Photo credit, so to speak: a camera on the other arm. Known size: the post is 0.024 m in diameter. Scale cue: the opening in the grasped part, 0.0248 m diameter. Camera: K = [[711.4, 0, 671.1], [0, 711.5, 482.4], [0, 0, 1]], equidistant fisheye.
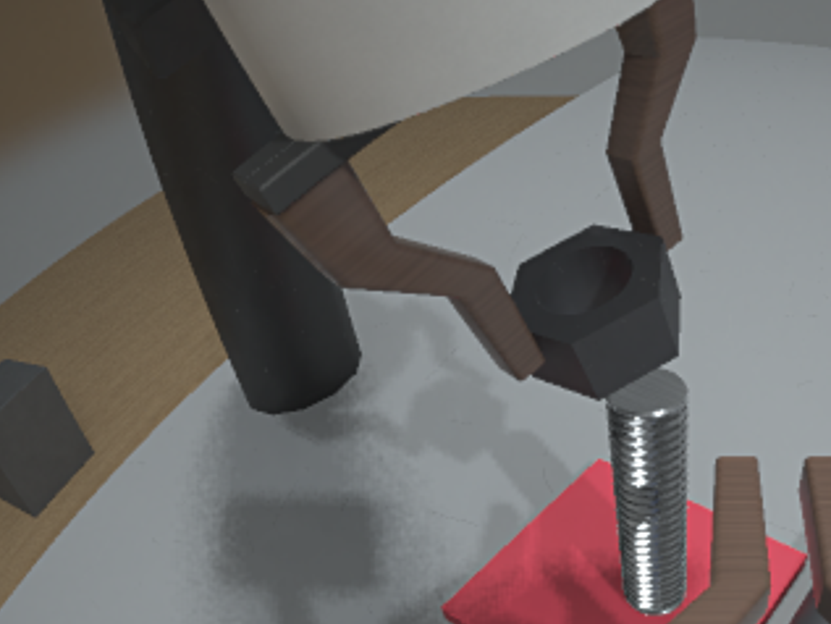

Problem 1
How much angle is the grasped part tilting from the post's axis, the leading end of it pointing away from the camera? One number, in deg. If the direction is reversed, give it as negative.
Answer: +11.5

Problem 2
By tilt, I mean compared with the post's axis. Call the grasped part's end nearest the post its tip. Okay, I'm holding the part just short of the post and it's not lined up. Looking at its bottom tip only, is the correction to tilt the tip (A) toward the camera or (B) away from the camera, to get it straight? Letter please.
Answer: A

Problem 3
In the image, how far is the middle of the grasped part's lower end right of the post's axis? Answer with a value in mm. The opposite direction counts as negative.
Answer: -10

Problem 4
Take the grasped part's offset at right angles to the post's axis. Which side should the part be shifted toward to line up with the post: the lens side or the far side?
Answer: the far side

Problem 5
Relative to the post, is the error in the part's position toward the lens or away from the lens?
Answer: Toward the lens
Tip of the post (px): [646, 388]
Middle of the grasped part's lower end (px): [608, 336]
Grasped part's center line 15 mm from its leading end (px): [590, 294]
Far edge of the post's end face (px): [644, 366]
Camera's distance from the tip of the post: 20.0 cm
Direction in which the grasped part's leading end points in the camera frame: [0.23, 0.53, 0.82]
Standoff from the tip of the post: 20 mm
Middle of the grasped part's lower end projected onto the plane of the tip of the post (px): [612, 396]
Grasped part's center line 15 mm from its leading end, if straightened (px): [604, 285]
